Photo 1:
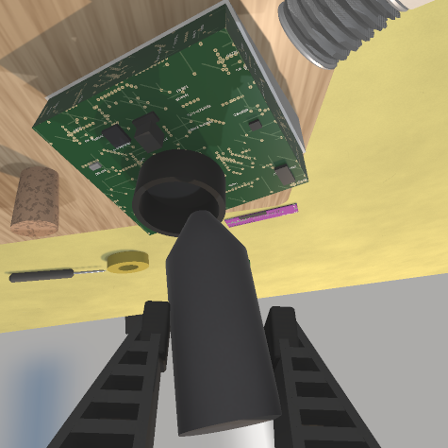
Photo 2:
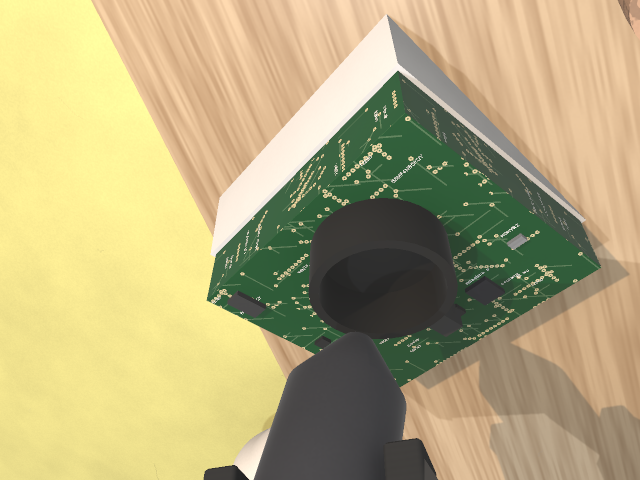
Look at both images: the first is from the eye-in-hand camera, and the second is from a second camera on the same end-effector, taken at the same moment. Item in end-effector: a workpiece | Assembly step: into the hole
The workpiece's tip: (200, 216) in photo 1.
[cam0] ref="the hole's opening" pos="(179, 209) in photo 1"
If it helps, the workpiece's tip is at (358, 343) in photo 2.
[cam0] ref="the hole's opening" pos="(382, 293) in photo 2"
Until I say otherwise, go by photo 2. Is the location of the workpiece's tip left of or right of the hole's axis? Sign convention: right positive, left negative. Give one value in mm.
-6.7

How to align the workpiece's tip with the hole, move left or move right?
right

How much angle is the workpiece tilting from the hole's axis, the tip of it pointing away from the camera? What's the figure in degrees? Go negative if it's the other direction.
+5

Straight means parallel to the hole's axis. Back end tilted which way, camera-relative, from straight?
Toward the camera.

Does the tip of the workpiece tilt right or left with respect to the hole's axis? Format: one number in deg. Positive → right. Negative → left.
+12

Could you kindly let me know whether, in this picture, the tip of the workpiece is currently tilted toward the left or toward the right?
The tip is tilted toward the right.

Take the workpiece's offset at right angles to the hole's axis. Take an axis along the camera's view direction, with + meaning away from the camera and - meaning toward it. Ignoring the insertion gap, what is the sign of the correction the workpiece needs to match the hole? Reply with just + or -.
-

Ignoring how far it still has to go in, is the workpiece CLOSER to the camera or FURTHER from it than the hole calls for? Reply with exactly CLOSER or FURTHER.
FURTHER
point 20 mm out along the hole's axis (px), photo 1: (173, 253)
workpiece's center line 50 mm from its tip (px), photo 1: (222, 369)
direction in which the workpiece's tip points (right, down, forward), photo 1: [-0.16, -0.78, 0.61]
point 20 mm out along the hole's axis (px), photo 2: (388, 362)
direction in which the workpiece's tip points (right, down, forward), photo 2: [0.23, -0.62, 0.75]
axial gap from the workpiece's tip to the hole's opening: 8.1 mm
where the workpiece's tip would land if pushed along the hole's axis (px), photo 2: (357, 317)
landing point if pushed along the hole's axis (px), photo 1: (201, 199)

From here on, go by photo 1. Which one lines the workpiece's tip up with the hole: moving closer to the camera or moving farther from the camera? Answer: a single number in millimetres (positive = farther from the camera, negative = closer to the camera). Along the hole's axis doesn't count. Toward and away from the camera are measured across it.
+7.2

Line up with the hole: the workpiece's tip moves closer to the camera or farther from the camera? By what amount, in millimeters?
farther, 7.2 mm

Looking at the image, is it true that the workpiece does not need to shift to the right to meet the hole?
Yes

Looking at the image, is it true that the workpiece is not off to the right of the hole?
No
